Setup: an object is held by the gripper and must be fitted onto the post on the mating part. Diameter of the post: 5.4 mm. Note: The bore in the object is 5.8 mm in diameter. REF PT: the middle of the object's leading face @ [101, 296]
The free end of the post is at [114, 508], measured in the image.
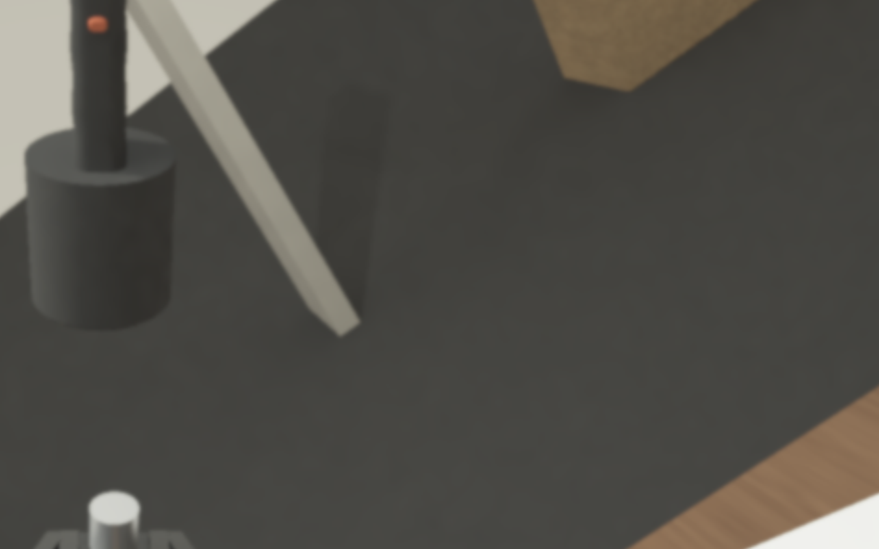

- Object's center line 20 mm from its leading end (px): [99, 85]
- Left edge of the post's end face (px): [89, 508]
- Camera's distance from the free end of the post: 11.4 cm
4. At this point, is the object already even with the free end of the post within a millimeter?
No
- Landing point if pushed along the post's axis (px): [103, 480]
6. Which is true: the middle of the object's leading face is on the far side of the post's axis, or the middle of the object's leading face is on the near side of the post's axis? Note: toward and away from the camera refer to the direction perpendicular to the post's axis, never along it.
Far side
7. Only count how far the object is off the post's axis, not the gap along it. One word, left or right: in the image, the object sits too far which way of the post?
left
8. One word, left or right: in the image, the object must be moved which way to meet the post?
right
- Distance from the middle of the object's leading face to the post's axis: 5.0 mm
